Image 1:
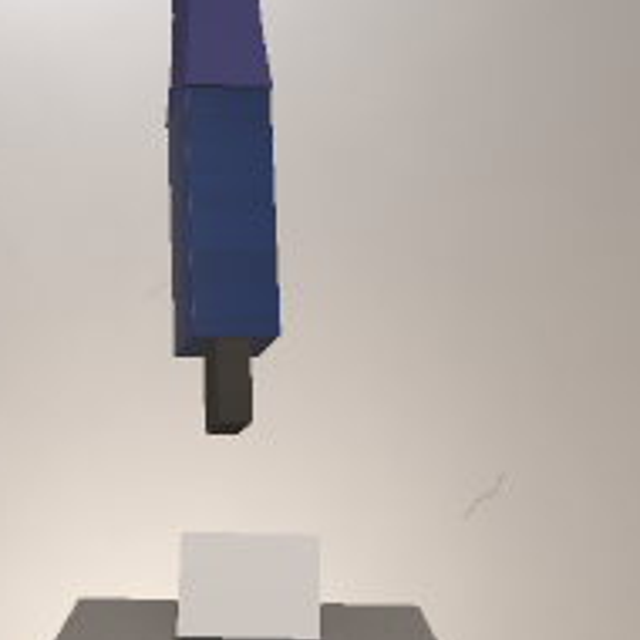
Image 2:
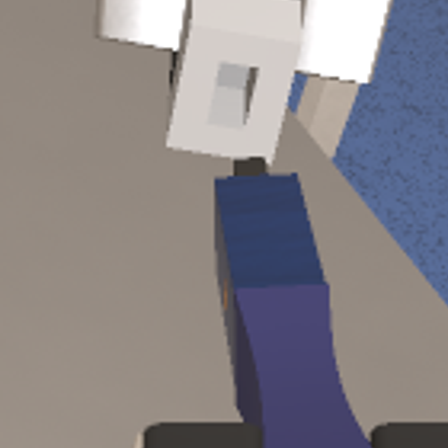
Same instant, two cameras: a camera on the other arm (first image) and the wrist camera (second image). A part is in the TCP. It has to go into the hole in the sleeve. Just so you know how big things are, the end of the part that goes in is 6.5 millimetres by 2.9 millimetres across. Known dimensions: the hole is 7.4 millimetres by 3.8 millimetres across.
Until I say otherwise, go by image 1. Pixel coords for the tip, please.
(229, 428)
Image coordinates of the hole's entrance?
(250, 556)
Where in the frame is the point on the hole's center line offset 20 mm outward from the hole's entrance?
(255, 331)
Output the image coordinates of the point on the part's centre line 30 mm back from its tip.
(217, 96)
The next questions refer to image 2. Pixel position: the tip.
(248, 187)
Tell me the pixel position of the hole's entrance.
(232, 96)
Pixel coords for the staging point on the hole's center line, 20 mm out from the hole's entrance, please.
(230, 219)
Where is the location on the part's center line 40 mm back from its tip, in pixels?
(297, 420)
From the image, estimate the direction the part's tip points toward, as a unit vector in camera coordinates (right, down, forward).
[-0.10, -0.54, 0.84]
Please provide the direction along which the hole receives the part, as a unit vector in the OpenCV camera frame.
[0.00, -0.67, 0.74]
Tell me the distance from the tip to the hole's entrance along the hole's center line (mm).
12 mm
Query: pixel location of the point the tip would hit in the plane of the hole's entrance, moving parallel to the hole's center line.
(249, 116)
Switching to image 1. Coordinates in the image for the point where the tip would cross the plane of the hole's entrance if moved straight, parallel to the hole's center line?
(225, 562)
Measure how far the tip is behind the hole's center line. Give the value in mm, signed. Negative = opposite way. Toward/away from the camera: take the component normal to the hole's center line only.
2
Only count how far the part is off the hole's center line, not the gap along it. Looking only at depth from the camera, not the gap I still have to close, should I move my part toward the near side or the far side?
Toward the near side.
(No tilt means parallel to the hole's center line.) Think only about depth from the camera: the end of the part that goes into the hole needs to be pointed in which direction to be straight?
Toward the camera
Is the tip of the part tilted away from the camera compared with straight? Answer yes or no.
yes
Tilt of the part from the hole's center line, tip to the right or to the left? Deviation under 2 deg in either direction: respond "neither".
right
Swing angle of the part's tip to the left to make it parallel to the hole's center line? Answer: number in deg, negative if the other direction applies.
4
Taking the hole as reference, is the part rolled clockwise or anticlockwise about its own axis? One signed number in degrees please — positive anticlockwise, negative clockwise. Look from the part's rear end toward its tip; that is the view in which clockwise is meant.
11
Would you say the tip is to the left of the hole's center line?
yes
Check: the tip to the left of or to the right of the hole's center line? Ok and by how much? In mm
left, 2 mm
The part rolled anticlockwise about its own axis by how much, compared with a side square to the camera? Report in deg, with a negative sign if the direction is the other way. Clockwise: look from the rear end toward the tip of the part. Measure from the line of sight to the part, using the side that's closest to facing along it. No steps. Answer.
11
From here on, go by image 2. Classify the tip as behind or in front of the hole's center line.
behind
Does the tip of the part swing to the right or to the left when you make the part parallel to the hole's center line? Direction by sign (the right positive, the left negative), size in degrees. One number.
5
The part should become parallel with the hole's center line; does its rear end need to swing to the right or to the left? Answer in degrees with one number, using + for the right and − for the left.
-5
